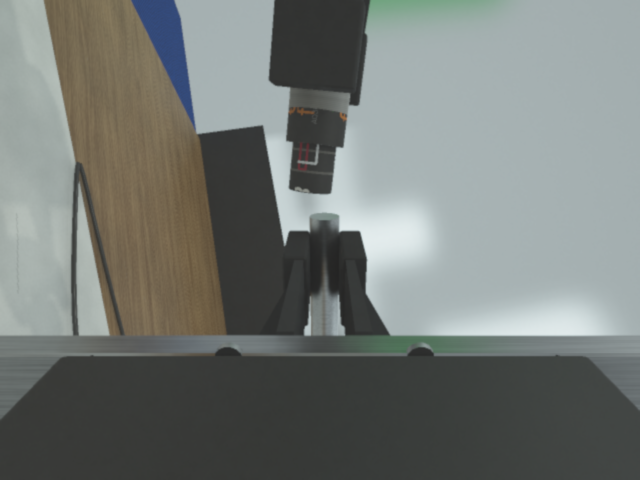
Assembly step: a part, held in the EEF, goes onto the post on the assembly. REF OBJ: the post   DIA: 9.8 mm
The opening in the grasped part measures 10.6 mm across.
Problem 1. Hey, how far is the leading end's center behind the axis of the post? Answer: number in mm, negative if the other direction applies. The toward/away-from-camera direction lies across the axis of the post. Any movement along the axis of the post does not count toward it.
1.8

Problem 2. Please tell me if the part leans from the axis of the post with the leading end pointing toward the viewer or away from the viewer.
Toward

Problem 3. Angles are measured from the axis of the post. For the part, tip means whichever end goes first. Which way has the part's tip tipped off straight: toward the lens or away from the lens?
Toward the lens, by 5°.
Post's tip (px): (324, 216)
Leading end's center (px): (309, 191)
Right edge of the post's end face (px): (339, 216)
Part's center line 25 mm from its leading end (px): (318, 110)
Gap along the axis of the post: 7.9 mm
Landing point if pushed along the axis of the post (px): (310, 214)
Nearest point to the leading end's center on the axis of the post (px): (324, 192)
